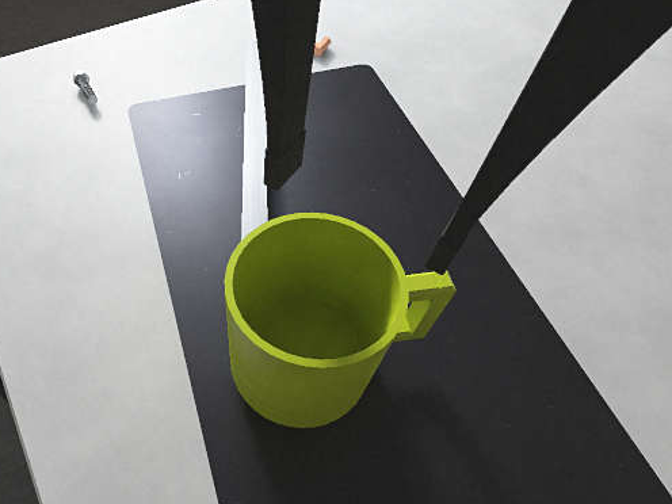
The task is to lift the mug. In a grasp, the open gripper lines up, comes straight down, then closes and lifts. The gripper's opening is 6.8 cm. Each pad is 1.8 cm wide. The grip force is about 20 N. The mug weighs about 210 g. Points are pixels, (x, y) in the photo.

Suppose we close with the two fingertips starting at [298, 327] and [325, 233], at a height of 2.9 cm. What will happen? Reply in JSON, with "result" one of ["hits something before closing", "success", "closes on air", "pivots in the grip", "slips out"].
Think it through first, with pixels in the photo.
Way in: clear.
The fingers overlap it by 5.4 cm from their tips.
Width at the pads: 0.5 cm
Once gripped, the pads press on it about 10° from head-on.
Weight: about 210 g
Center of mass: [316, 330], 3.7 cm horizontally from the middle of where it's gripped
The pads can hold that.
Answer: {"result": "success"}
